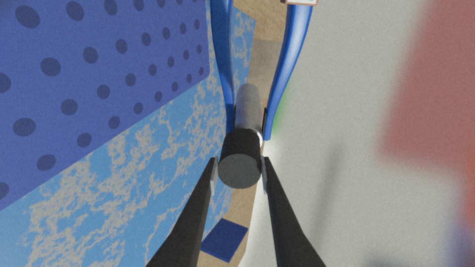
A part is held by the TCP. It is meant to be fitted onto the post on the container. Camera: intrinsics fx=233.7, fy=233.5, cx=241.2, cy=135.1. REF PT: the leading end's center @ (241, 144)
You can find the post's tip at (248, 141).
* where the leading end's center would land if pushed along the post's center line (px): (241, 141)

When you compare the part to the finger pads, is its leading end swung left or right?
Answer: right
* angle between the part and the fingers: 5°
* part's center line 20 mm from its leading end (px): (240, 160)
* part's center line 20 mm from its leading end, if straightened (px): (240, 159)

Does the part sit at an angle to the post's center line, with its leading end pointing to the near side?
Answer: yes
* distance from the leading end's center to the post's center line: 4.5 mm
